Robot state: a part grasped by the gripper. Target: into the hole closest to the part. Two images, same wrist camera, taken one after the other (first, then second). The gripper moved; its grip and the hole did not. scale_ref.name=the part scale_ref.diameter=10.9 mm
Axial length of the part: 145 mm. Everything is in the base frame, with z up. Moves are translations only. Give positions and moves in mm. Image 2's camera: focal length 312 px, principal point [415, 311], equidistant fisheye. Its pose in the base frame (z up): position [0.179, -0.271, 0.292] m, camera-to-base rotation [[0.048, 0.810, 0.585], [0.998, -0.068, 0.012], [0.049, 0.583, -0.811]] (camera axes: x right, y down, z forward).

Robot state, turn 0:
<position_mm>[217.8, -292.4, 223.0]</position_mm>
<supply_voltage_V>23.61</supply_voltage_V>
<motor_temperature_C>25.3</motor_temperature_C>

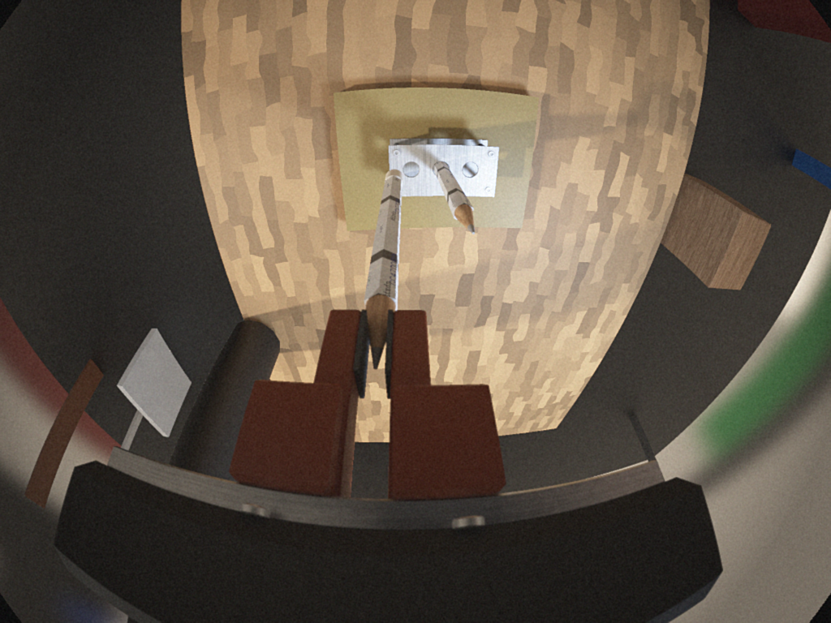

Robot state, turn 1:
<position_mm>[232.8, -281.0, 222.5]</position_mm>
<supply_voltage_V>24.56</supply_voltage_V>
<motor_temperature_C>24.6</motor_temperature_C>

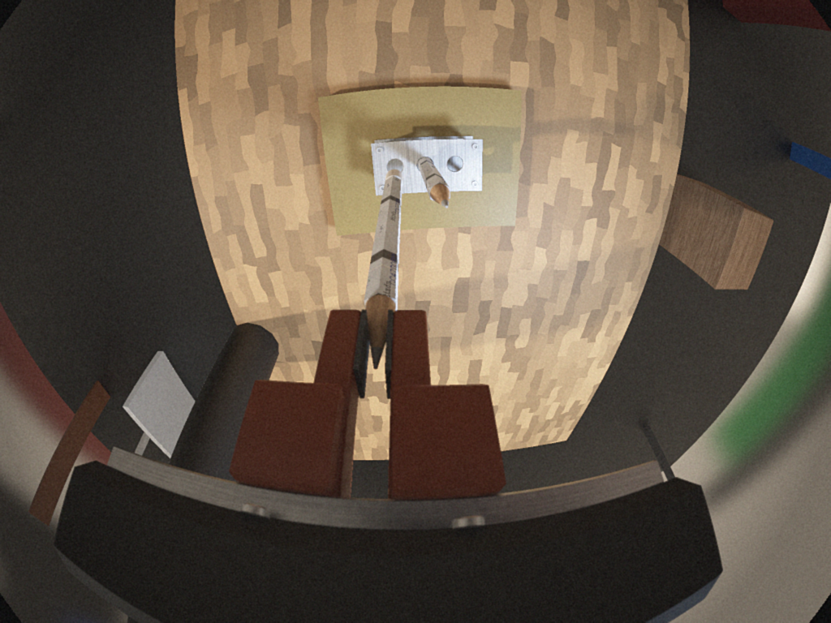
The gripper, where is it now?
[232.8, -281.0, 222.5]
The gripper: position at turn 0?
[217.8, -292.4, 223.0]
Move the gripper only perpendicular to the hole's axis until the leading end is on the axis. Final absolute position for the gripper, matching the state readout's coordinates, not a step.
[231.9, -280.9, 222.5]
